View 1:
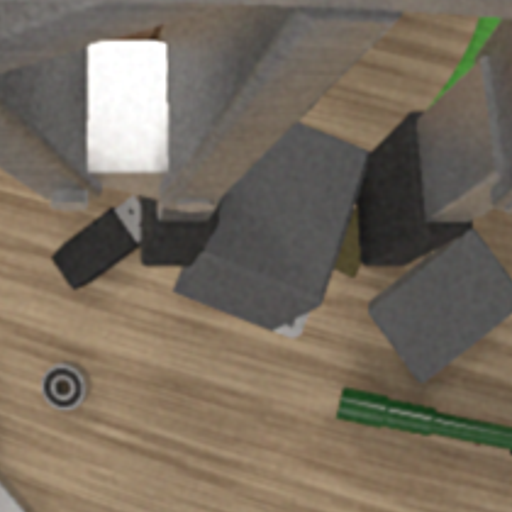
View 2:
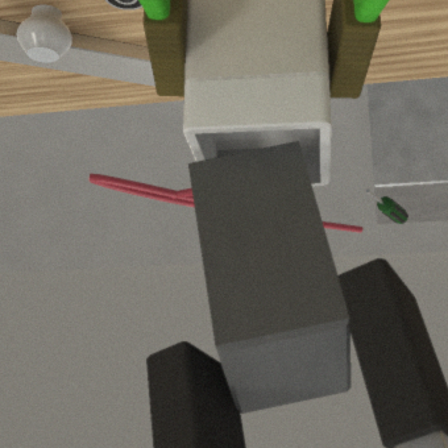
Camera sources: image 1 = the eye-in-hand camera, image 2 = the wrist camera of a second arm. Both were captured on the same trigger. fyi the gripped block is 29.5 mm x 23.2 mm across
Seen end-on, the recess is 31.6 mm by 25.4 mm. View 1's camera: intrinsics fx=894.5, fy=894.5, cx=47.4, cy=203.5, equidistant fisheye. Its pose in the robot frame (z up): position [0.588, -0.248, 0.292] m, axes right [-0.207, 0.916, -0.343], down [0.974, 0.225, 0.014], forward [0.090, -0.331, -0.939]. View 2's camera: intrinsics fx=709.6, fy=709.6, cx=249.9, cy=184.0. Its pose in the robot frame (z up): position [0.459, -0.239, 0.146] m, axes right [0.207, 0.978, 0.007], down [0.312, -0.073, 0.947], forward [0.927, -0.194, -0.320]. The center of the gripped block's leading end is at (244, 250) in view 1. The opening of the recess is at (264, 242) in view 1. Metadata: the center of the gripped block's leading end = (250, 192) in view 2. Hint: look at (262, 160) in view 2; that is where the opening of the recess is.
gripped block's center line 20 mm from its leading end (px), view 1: (262, 230)

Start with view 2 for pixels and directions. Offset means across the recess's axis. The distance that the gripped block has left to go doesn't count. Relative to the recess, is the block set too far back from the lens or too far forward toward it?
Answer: Too far back from the lens, 2.8 mm.

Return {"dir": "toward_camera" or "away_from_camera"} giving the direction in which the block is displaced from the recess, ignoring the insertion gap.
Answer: {"dir": "away_from_camera"}

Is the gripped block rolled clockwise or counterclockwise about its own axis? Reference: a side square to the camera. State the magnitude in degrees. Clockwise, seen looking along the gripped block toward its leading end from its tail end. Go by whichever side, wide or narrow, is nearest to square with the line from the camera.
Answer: 1 degree clockwise
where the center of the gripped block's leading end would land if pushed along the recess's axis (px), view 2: (250, 165)

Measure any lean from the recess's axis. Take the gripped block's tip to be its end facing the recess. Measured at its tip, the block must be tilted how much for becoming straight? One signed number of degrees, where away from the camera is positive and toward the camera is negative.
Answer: -19°

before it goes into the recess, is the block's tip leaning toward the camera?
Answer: no
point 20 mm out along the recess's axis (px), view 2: (263, 248)
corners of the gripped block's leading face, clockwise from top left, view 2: (193, 162), (293, 141), (301, 219), (213, 237)
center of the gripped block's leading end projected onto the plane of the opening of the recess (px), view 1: (248, 248)
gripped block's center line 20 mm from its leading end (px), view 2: (267, 267)

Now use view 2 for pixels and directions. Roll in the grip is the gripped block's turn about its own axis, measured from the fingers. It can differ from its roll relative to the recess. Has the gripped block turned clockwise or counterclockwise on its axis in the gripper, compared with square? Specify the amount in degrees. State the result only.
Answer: 22 degrees clockwise
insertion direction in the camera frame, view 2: [0.00, -0.94, 0.35]
